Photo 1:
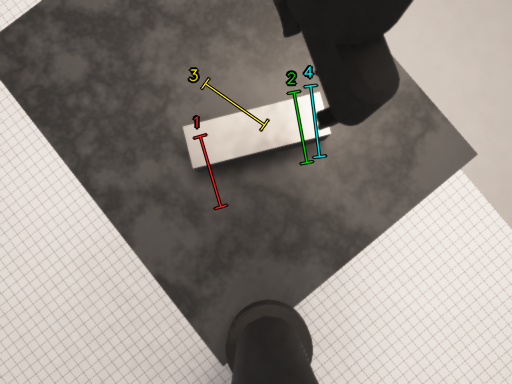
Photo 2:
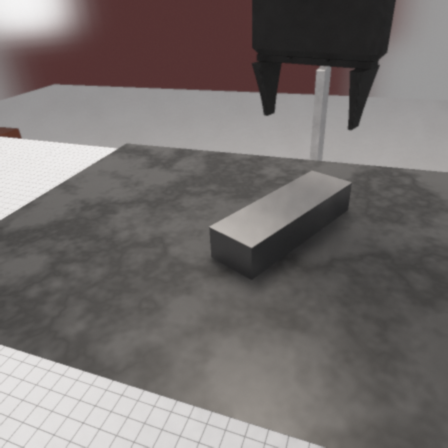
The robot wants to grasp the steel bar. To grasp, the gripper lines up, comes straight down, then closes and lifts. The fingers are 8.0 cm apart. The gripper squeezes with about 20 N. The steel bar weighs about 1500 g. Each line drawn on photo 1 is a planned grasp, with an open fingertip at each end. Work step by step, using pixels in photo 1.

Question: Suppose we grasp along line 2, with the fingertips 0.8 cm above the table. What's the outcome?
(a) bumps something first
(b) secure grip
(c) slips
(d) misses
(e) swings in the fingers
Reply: Open fingertips: [293, 92] and [306, 162]
Way in: clear.
The fingers overlap it by 2.3 cm from their tips.
Width at the pads: 4.5 cm
Once gripped, the pads press on it head-on.
Weight: about 1500 g
Center of mass: [256, 133], 4.9 cm horizontally from the middle of where it's gripped
That's more twist than the pads can resist.
Answer: e
